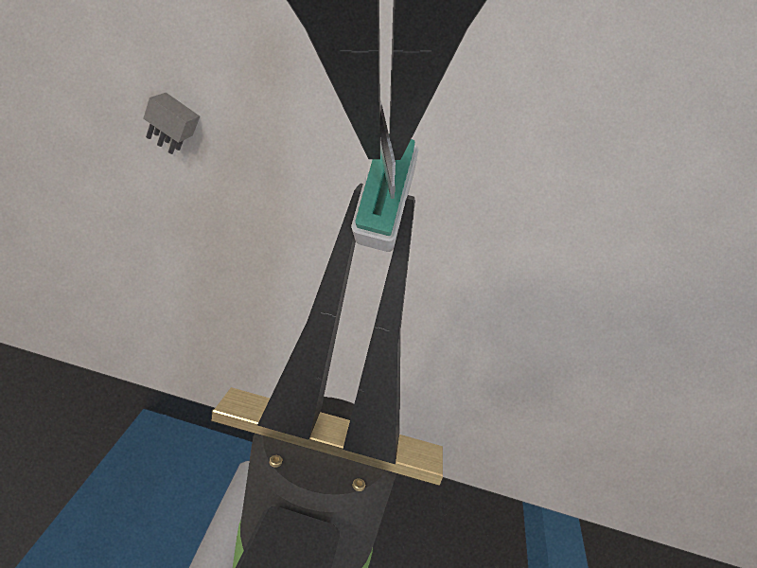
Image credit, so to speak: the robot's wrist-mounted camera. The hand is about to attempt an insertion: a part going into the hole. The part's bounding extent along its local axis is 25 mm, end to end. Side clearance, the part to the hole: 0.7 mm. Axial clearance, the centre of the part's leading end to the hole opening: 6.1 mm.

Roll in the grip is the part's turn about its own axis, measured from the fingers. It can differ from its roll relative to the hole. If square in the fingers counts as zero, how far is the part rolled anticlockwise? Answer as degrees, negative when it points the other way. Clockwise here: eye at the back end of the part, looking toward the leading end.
13
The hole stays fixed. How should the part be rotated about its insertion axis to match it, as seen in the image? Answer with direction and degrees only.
clockwise 27 degrees
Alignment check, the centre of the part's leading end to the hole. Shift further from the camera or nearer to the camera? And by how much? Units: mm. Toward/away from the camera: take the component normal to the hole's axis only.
2.3 mm nearer
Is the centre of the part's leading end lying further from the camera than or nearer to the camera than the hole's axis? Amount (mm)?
2.3 mm further
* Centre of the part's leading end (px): (385, 166)
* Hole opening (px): (385, 181)
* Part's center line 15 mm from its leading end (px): (385, 142)
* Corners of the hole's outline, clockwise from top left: (390, 148), (398, 150), (380, 215), (372, 213)
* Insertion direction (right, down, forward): [0.01, 0.13, 0.99]
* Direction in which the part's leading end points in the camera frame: [0.02, 0.15, 0.99]
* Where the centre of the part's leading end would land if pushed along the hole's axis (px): (385, 174)
